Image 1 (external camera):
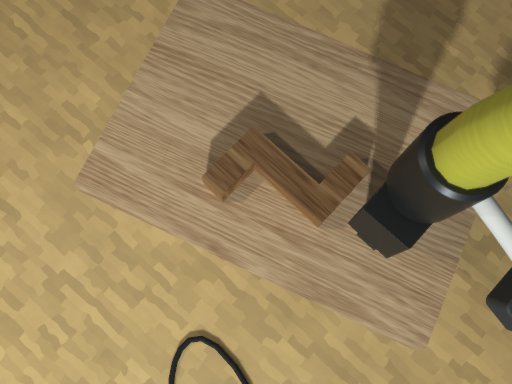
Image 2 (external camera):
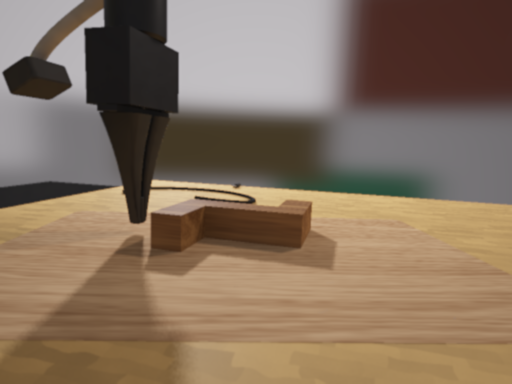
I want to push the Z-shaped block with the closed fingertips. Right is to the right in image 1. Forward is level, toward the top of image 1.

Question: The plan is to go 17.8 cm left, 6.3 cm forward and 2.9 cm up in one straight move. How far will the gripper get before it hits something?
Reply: About 3.7 cm
